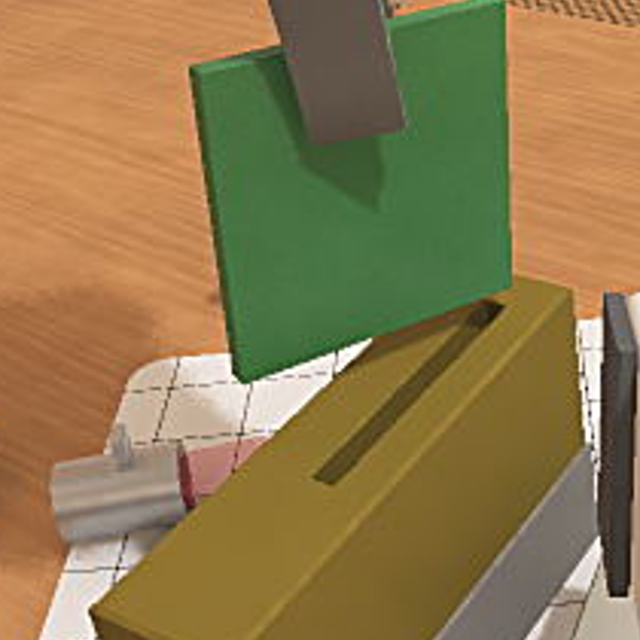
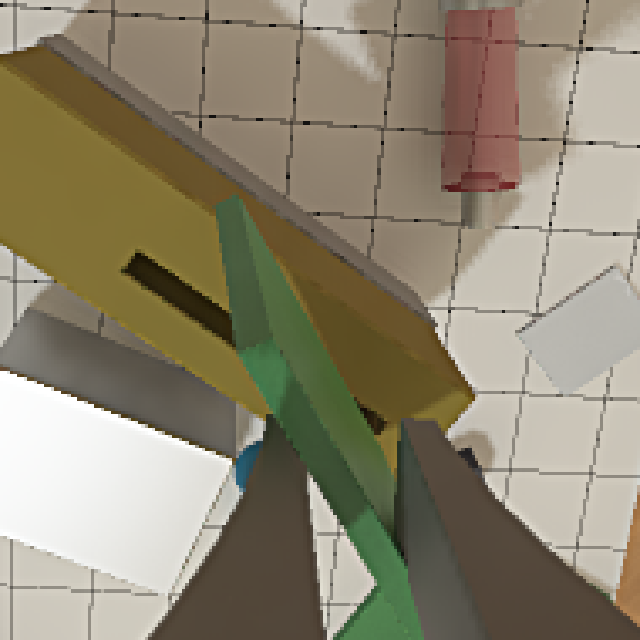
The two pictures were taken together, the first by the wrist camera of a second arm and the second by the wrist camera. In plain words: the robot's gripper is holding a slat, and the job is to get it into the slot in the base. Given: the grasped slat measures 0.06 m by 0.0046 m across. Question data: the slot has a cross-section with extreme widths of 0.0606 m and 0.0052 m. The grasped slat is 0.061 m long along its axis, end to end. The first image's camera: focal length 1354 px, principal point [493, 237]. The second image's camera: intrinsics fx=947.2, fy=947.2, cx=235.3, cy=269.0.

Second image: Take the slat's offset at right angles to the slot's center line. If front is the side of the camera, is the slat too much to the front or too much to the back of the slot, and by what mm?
Too much to the front, 4.4 mm.
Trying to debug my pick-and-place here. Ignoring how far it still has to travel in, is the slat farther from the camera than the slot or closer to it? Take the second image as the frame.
Closer
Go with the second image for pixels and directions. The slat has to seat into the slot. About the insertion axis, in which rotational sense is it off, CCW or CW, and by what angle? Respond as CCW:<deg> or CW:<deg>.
CW:25.0
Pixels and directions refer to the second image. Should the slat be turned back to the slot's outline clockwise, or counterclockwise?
counterclockwise
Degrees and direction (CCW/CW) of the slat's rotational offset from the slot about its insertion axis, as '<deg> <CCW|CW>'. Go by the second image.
25.0 CW
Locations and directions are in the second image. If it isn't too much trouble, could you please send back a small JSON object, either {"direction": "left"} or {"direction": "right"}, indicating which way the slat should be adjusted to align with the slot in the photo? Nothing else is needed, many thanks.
{"direction": "left"}
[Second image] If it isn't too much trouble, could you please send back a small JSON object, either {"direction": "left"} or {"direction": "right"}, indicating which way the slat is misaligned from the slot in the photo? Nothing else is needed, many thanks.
{"direction": "right"}
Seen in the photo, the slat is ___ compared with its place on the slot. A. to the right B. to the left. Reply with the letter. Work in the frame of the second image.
A
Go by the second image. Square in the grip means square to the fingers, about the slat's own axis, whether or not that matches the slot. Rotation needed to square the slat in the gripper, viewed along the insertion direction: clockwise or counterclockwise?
Clockwise
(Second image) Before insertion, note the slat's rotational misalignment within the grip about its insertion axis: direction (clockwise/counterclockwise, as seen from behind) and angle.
Counterclockwise, 29.7°
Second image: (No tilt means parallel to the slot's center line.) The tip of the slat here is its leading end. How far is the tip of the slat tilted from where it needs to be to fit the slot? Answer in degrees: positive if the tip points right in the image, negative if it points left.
-2.1°
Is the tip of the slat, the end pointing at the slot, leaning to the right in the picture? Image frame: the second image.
No
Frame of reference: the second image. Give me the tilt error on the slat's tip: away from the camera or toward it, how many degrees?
Toward the camera, 4.7°
